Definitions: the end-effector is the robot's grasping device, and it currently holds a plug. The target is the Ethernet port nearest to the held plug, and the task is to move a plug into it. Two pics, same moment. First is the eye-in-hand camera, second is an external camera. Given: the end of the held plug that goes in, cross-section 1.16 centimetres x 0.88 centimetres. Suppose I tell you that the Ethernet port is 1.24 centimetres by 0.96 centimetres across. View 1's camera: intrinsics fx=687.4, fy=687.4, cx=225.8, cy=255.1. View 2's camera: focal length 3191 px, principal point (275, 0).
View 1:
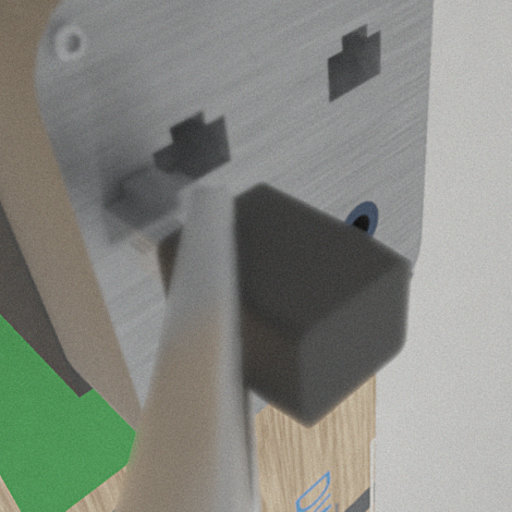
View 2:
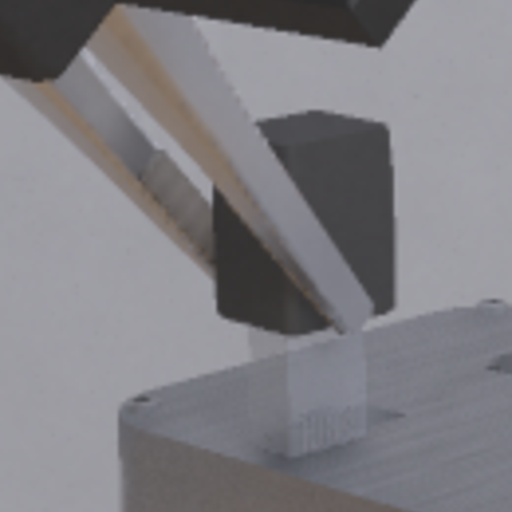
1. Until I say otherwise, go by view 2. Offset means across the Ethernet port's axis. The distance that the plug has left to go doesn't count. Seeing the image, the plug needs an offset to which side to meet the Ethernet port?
The right
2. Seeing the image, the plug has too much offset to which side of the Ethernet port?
The left
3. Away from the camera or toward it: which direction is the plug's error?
Toward the camera.
